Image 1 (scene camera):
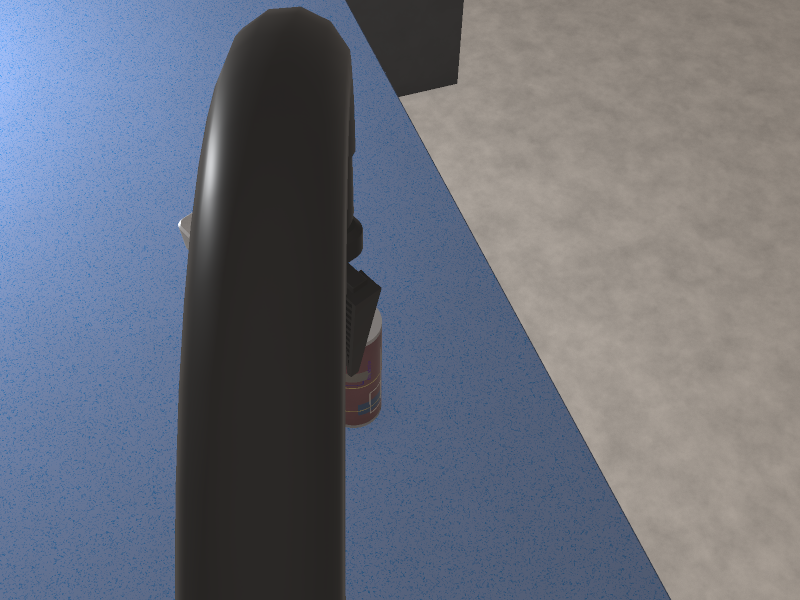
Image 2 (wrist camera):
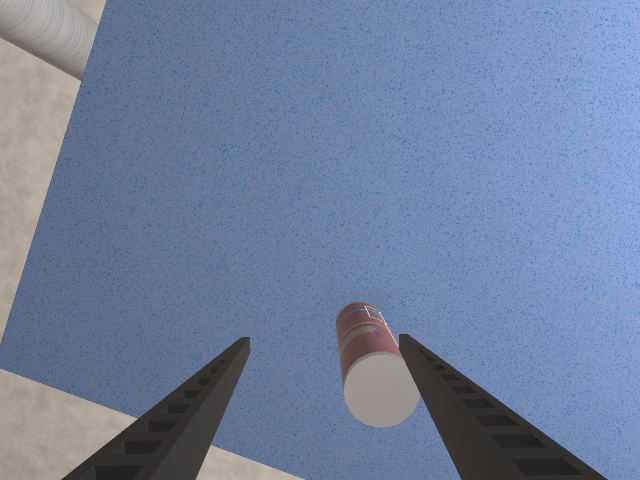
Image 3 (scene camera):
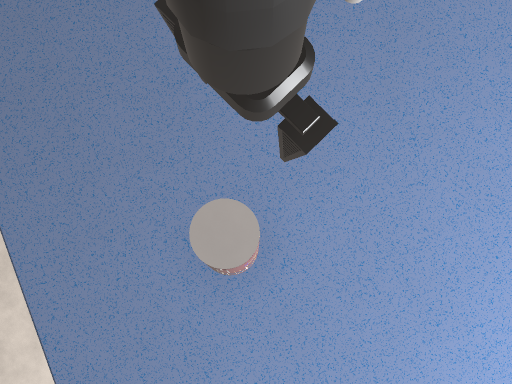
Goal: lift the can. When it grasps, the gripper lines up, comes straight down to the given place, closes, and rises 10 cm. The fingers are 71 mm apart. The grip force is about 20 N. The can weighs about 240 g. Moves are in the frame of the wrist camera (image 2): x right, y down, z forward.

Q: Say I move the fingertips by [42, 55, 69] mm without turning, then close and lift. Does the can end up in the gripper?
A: No.
